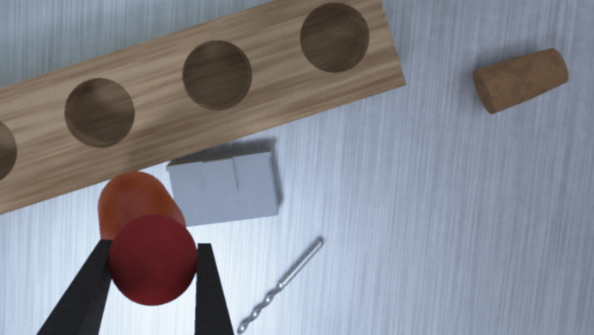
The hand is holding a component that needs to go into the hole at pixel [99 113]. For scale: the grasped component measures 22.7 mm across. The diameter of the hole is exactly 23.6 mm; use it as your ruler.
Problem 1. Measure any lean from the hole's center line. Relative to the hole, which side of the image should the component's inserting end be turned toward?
Right
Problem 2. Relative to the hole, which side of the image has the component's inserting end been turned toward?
Left
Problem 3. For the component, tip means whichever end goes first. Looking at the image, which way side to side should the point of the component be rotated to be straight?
Right
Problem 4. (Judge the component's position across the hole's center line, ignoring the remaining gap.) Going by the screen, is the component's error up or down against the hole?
The error is down on the screen.
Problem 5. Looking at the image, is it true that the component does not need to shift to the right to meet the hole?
Yes
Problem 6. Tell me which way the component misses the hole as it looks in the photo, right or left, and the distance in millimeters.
Right, 13.1 millimeters
